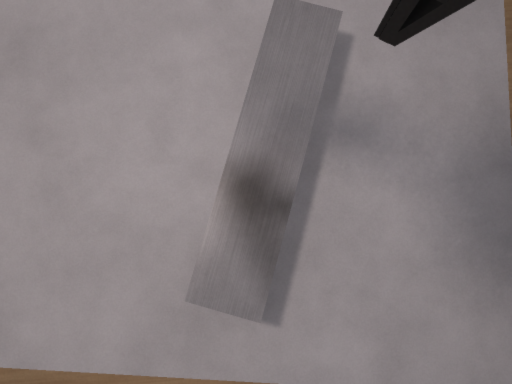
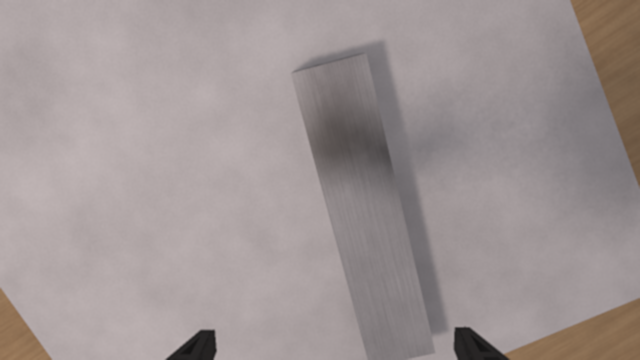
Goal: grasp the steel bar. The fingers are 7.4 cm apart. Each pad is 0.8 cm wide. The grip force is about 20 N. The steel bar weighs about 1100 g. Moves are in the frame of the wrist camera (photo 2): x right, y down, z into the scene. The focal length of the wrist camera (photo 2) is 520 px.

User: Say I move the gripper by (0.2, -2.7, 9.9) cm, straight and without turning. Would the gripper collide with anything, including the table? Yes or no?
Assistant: No

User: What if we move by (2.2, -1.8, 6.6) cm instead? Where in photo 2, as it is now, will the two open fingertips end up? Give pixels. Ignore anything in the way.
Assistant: (294, 252) and (464, 250)

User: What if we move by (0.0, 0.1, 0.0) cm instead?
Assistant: (216, 344) and (453, 341)

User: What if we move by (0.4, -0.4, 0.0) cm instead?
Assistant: (228, 328) and (466, 325)

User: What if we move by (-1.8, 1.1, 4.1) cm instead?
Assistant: (191, 336) and (380, 334)
